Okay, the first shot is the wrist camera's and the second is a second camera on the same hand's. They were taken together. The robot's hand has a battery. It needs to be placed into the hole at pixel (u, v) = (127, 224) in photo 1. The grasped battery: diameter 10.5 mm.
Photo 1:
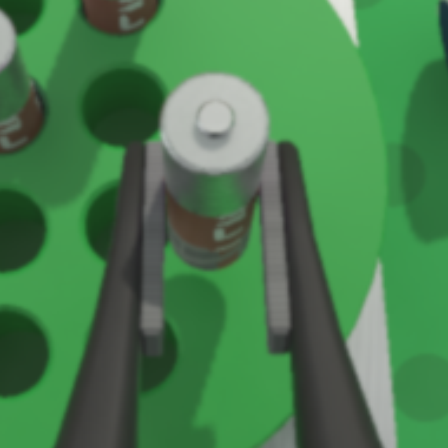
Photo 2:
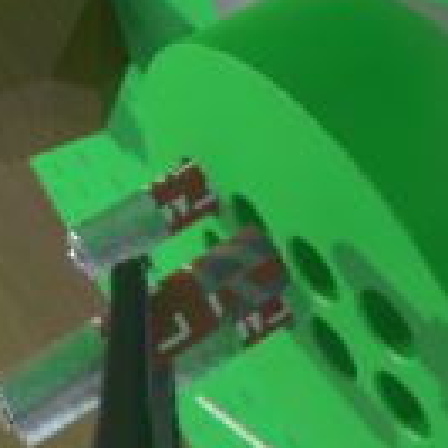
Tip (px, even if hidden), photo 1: x=209, y=231
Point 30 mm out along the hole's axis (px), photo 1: x=115, y=159
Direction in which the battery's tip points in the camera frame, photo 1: [0.02, 0.41, 0.91]
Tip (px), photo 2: x=269, y=255
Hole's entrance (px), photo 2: x=312, y=271
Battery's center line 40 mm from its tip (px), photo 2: x=33, y=399
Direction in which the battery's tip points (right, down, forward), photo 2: [0.85, -0.47, 0.24]
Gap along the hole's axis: 8.1 mm
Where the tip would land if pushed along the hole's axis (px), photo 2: x=313, y=228
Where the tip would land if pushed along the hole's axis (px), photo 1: x=208, y=246
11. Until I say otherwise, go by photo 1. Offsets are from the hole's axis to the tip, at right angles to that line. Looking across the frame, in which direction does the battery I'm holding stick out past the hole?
To the right.
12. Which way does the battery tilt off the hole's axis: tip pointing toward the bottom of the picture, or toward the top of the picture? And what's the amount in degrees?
0 deg
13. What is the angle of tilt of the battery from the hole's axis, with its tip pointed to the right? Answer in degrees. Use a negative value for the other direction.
0
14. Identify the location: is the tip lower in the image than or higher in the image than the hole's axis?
Lower
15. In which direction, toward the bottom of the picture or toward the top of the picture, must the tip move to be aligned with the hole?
Up
